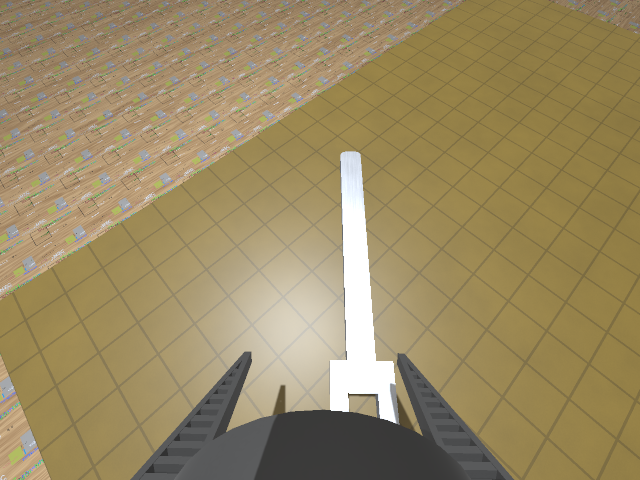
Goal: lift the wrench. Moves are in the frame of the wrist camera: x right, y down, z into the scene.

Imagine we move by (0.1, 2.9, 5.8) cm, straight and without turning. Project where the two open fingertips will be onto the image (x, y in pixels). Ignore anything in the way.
(272, 363) and (376, 365)

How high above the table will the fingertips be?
2.3 cm

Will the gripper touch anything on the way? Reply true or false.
false
